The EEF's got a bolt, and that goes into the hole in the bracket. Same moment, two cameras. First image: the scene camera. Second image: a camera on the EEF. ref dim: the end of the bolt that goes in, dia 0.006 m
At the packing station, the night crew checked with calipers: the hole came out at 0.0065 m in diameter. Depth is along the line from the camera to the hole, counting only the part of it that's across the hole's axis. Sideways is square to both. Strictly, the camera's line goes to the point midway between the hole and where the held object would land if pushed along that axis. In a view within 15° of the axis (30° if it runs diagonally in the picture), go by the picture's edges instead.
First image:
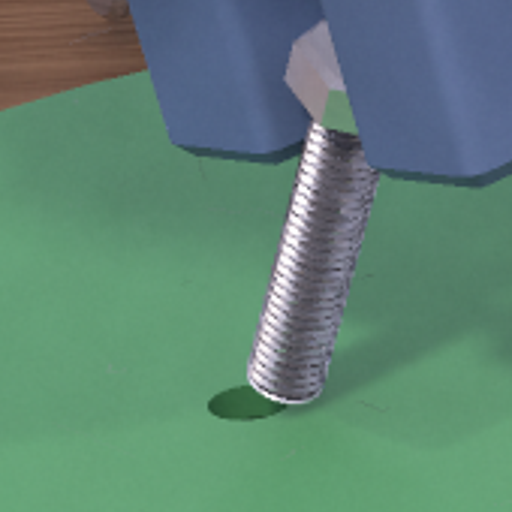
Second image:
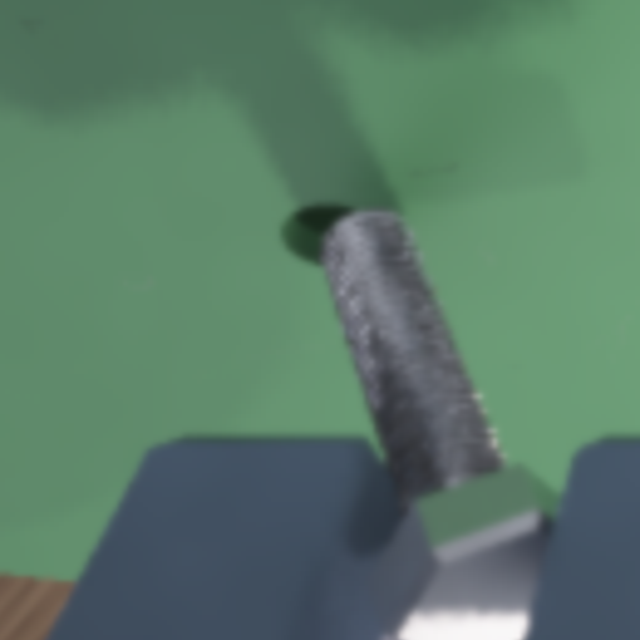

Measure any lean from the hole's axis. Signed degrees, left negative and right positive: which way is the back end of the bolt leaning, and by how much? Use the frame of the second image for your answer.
+19°

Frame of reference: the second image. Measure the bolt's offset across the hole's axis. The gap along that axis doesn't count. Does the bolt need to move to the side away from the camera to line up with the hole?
Yes

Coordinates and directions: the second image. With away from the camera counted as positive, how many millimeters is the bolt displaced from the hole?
-2.4 mm

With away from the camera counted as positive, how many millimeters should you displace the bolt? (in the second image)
2.4 mm

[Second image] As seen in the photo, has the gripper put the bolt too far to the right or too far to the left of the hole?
It has put it too far to the right.

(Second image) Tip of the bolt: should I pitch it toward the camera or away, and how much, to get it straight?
Toward, 15°
